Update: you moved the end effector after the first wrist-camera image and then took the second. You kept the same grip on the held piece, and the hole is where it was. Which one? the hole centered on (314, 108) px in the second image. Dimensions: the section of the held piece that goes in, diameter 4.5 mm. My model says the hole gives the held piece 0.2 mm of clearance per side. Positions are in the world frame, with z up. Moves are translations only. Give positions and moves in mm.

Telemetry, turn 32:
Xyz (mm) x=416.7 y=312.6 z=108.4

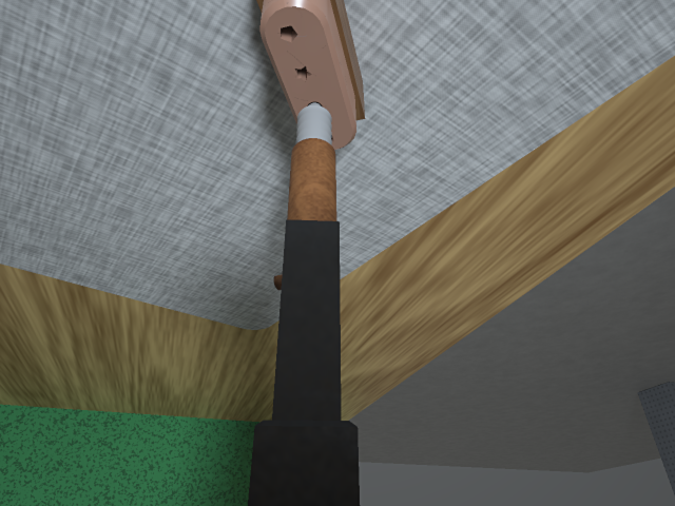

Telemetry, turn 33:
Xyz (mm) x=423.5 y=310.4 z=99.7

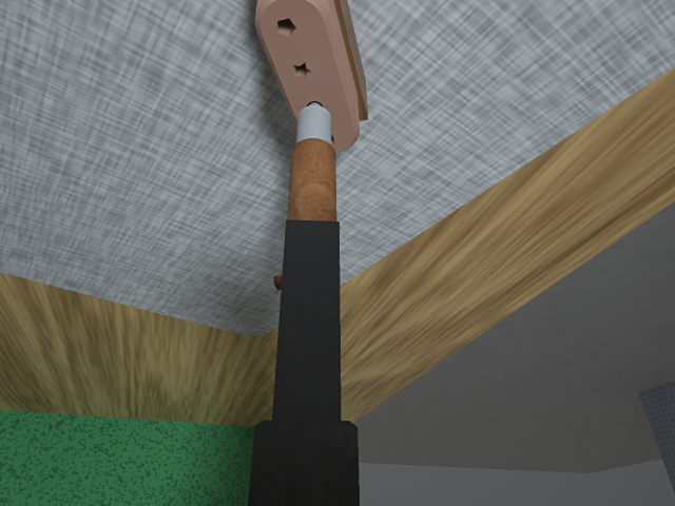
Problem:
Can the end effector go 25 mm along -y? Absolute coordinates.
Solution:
x=423.5 y=285.4 z=99.7

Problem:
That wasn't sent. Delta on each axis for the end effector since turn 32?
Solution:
x=6.8 y=-2.2 z=-8.7
